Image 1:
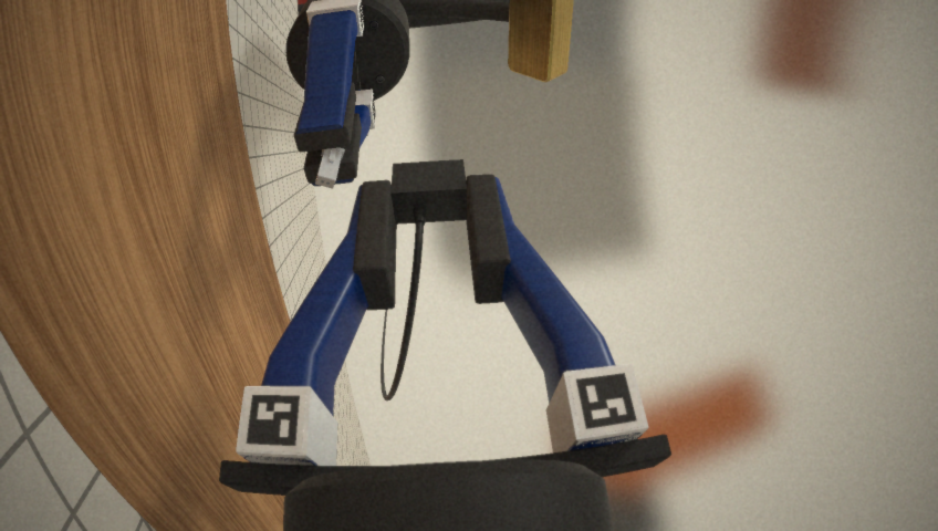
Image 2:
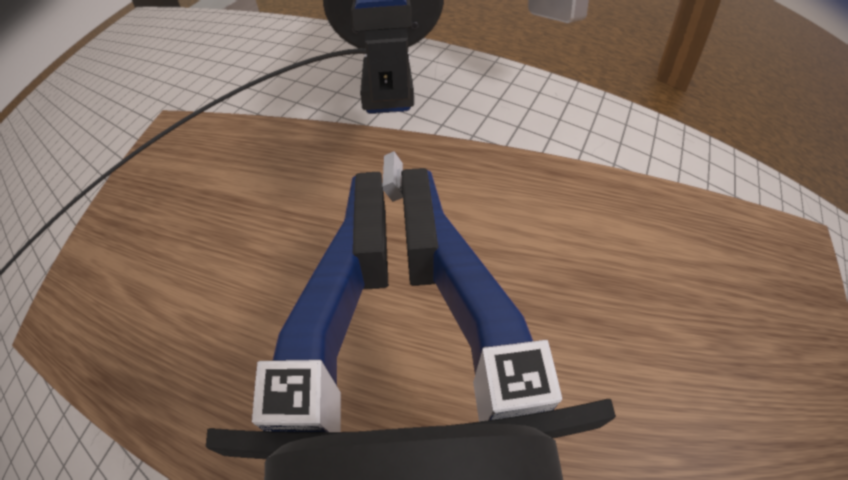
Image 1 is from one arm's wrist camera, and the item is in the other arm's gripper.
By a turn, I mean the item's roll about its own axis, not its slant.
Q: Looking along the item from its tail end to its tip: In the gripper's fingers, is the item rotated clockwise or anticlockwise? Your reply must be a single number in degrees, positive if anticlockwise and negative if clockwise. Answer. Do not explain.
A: 26
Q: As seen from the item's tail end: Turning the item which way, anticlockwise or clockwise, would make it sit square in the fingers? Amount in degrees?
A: 26° clockwise
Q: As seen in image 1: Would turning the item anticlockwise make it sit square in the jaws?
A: yes
